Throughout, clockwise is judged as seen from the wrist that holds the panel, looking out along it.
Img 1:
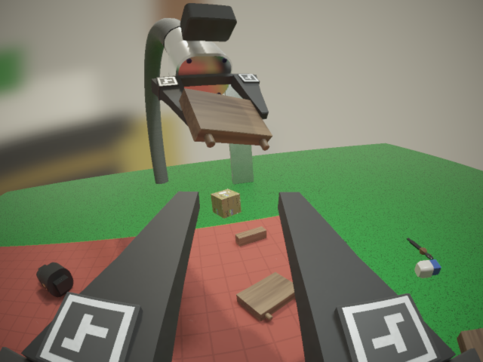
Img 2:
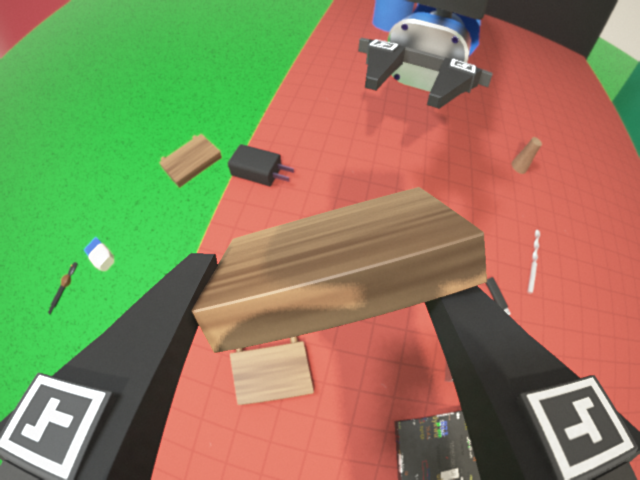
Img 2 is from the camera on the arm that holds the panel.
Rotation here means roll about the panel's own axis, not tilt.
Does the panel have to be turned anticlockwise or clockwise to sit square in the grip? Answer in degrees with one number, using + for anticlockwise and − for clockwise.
-16
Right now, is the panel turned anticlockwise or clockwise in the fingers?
anticlockwise
